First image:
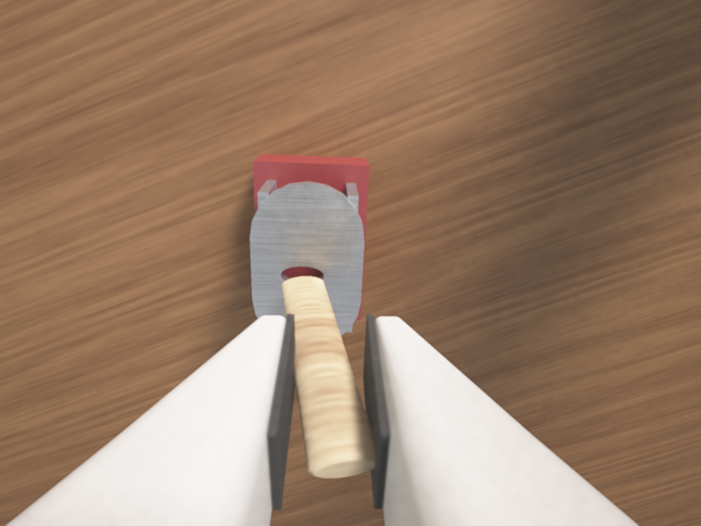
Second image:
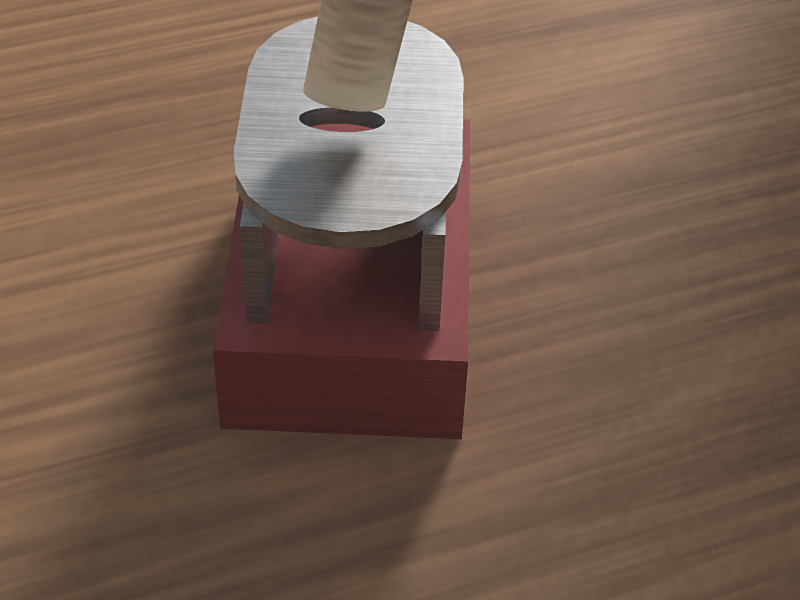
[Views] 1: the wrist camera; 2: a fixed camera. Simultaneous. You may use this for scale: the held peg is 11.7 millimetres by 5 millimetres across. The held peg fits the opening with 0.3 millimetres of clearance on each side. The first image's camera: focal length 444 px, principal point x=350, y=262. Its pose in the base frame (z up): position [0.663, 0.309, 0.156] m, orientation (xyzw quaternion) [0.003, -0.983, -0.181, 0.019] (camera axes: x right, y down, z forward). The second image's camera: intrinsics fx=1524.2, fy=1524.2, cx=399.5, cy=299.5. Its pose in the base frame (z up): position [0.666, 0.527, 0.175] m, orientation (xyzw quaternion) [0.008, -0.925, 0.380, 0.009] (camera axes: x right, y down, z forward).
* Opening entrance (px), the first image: x=302, y=275
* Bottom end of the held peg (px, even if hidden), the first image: x=302, y=283
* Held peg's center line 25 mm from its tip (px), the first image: x=314, y=335
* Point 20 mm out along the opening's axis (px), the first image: x=297, y=306
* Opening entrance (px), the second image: x=342, y=119
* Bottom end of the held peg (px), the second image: x=343, y=101
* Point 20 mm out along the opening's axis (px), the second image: x=341, y=0
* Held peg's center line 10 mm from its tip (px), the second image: x=355, y=47
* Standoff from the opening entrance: 3.9 mm
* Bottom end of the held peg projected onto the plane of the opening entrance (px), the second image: x=343, y=122
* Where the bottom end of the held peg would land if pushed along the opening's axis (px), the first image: x=303, y=277
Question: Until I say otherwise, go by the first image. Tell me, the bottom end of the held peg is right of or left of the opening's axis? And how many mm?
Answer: 0.4 mm right
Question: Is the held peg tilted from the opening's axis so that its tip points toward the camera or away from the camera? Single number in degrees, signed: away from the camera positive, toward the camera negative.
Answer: -4
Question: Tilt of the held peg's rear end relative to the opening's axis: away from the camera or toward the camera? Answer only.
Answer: Away
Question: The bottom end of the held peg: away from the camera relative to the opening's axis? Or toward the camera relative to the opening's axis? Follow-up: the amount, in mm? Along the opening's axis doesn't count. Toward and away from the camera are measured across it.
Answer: 0.7 mm away
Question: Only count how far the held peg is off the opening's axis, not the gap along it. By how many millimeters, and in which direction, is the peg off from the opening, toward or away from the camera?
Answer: 0.7 mm away from the camera
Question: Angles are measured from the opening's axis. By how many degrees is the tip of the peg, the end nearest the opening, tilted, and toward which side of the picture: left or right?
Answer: 11° to the left
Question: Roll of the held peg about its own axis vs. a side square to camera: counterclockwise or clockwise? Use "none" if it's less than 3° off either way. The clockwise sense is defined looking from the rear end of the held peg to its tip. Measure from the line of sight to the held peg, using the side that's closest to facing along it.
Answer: Clockwise
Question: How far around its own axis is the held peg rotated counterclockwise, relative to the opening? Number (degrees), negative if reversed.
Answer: 1
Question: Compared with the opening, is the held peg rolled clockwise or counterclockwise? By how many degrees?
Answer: 1° counterclockwise
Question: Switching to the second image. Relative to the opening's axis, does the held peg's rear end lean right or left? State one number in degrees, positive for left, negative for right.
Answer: -10
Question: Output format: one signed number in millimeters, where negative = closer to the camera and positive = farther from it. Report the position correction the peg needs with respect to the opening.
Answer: 0.7
